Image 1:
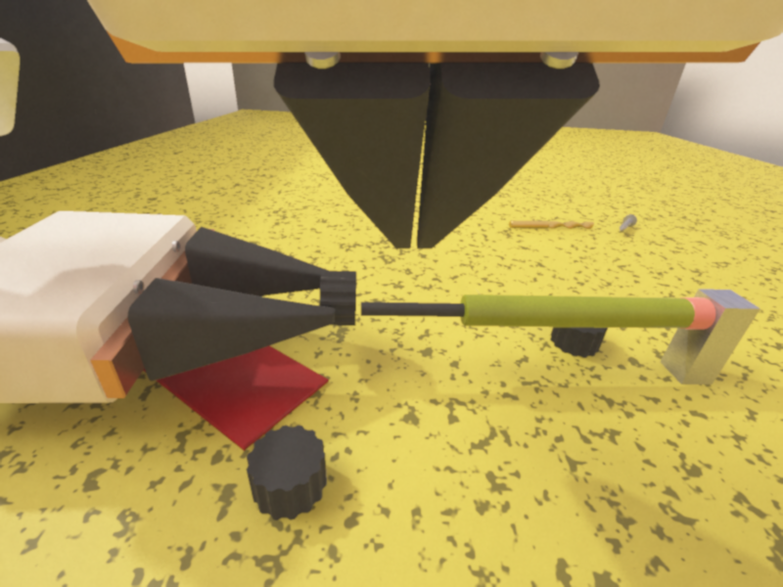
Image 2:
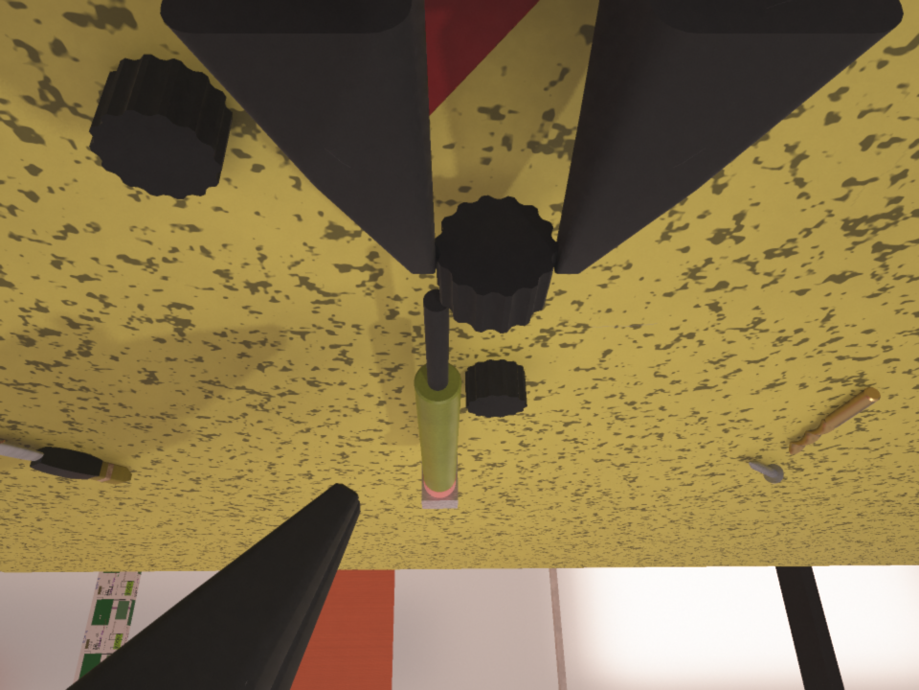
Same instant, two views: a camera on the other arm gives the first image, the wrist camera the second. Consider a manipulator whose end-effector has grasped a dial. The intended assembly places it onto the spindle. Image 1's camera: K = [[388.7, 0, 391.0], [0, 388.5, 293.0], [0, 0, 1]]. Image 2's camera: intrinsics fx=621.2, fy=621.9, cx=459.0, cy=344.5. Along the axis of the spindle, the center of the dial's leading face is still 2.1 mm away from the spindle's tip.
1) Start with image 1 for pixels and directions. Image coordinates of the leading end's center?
(356, 298)
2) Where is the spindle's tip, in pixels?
(360, 308)
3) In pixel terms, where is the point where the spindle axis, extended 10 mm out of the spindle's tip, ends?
(335, 308)
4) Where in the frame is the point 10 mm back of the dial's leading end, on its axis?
(332, 298)
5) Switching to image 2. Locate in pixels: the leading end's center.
(492, 284)
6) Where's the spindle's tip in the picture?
(436, 300)
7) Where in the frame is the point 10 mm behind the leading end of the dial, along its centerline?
(495, 257)
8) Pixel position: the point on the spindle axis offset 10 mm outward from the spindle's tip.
(435, 274)
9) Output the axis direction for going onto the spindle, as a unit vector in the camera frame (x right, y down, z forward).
[-0.02, 0.46, 0.89]
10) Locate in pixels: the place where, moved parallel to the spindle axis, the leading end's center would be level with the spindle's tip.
(492, 289)
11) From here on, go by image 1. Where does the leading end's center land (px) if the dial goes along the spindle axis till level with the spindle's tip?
(361, 298)
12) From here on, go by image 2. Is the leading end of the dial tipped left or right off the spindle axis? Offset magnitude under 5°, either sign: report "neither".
neither
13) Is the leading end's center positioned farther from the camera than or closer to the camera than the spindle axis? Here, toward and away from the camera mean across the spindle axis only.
Farther
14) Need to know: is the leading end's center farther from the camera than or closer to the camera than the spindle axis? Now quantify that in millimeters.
3 mm farther
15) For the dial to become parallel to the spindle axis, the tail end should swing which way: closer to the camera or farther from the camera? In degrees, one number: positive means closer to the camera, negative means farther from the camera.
-1
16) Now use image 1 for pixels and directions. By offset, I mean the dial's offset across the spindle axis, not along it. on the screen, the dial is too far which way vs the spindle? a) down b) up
b
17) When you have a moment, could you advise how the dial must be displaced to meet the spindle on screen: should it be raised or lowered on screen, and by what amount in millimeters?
Lowered, 4 mm
